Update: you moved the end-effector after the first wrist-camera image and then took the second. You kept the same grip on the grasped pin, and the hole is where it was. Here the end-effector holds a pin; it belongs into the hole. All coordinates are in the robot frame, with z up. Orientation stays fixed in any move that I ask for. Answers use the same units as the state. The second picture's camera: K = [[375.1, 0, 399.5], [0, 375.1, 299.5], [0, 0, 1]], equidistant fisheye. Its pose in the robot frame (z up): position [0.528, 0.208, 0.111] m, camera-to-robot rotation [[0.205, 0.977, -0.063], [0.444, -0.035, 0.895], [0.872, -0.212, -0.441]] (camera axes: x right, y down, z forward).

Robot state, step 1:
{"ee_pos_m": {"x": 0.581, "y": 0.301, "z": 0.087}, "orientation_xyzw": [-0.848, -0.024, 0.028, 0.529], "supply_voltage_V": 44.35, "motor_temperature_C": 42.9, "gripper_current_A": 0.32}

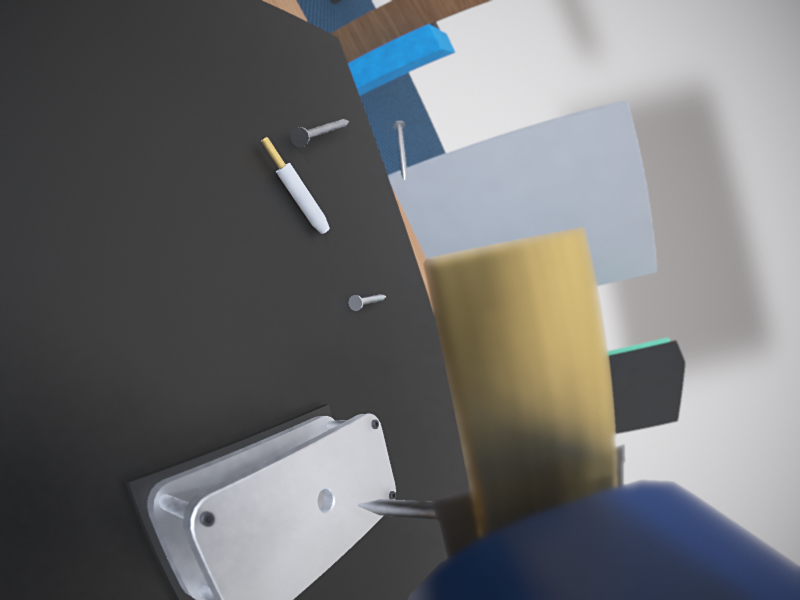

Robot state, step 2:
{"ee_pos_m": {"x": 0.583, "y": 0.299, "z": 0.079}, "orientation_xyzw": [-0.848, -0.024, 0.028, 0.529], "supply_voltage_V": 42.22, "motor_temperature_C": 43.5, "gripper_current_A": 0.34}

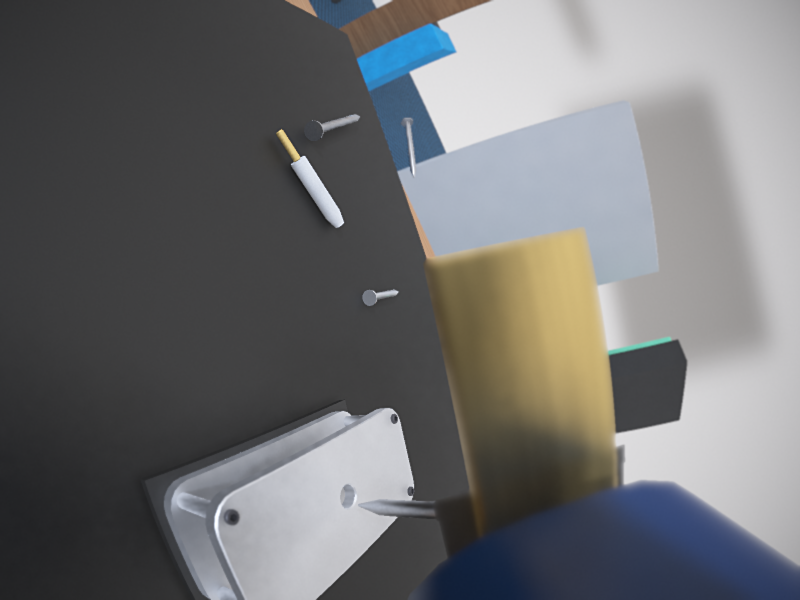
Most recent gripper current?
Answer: 0.34 A

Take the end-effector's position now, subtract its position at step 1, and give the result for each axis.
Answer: {"x": 0.002, "y": -0.002, "z": -0.008}
